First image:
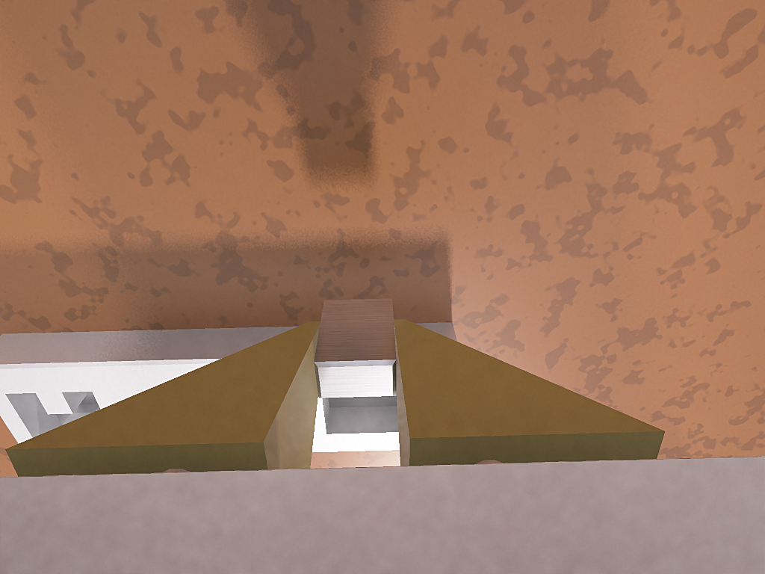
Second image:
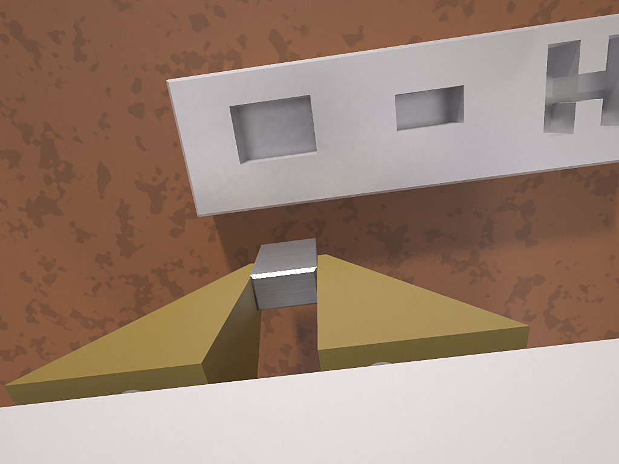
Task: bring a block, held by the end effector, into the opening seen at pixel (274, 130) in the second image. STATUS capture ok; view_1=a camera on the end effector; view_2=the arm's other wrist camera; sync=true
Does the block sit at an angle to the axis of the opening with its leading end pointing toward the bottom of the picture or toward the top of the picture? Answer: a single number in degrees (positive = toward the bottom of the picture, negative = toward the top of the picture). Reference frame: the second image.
0

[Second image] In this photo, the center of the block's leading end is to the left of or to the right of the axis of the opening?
Right

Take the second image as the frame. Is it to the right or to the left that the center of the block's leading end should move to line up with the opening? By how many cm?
Left, 0.44 cm

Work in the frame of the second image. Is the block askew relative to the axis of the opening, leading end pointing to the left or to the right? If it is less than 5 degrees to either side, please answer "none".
none

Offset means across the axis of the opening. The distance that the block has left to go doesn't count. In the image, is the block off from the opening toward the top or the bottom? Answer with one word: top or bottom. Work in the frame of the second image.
bottom
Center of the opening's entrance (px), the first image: (362, 414)
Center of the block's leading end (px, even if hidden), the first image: (359, 314)
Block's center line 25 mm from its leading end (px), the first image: (356, 381)
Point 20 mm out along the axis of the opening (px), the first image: (361, 470)
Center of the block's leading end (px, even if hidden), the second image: (290, 255)
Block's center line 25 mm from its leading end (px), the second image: (286, 290)
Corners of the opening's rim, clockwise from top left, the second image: (229, 106), (310, 94), (317, 154), (240, 164)
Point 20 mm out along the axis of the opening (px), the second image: (266, 133)
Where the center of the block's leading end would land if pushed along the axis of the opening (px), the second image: (291, 253)
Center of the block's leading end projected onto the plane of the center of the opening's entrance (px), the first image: (359, 310)
